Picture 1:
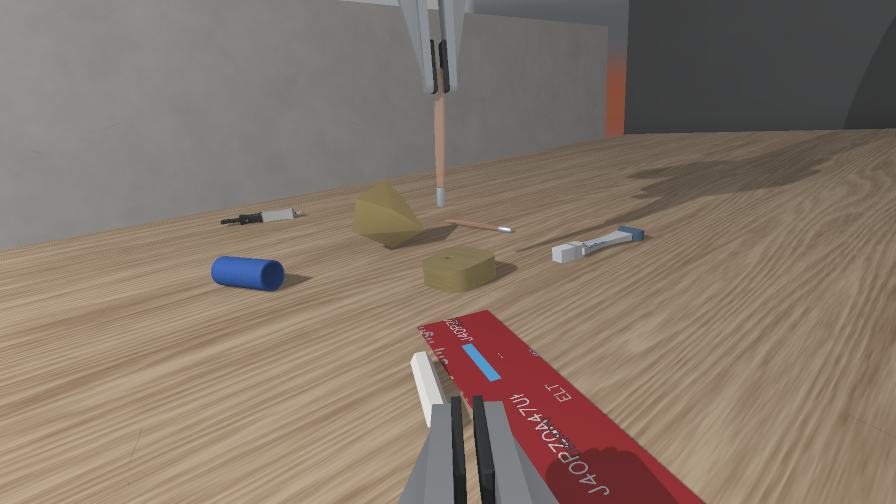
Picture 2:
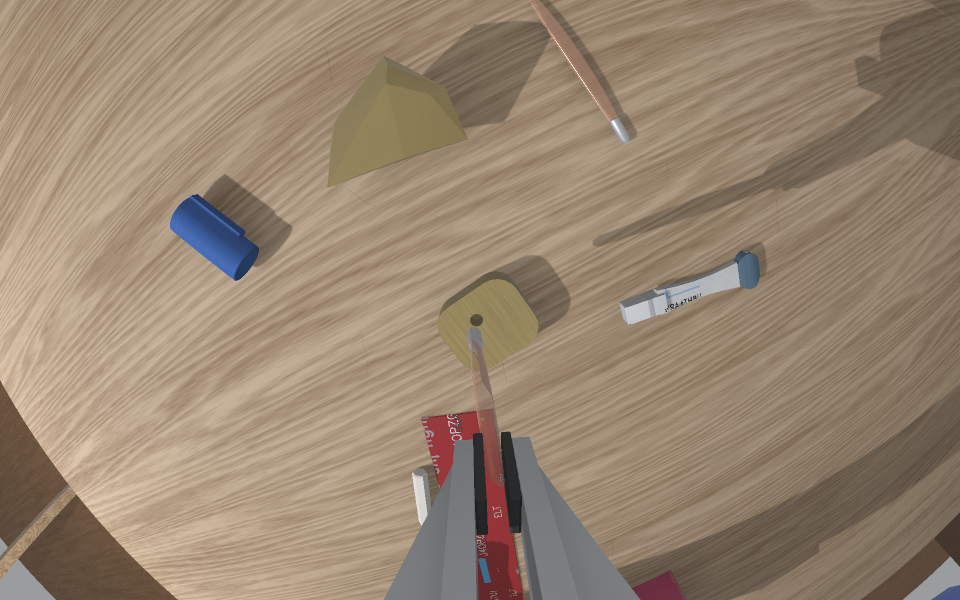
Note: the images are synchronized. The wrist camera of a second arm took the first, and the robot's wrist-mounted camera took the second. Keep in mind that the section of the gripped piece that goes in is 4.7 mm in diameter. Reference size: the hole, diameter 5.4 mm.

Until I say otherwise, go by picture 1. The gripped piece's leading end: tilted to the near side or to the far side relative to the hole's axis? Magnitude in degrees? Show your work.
If it were straight, the gripped piece would be seen about 78° from end-on
It's seen about 75° from end-on
Its rear end leans 78 - 75 = 3° to the near side, so its leading end points to the far side
So: Far side, 3°
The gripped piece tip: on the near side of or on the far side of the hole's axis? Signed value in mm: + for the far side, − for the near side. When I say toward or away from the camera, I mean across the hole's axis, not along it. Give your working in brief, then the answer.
Picture 1: leading end at (440, 206), hole at (449, 257)
Picture 2: leading end at (473, 331), hole at (476, 320)
Let g be the gap along the axis, d the offset away from picture 1's camera, and s the offset to the right in picture 1
s ≈ -2.2 mm
In picture 1 it looks 29.9 mm out along the axis: 0.95 g + 0.31 d = 29.9
In picture 2 it looks 3.8 mm out along the axis: 0.35 g - 0.92 d + 0.16 s = 3.8
Solving: g = 29.3 mm, d = 6.6 mm
So: 6.6
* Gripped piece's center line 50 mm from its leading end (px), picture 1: (440, 115)
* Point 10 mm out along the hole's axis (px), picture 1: (447, 241)
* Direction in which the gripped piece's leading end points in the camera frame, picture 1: [0.00, 0.93, 0.37]
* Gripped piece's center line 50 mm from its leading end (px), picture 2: (487, 416)
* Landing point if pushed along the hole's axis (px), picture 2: (474, 305)
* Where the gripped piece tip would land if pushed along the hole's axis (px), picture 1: (445, 254)
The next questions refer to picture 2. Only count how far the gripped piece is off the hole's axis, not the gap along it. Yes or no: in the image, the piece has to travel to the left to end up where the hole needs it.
No
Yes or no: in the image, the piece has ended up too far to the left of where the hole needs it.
Yes
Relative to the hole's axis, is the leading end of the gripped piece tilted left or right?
Left
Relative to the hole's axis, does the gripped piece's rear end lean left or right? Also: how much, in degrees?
Right, 4°
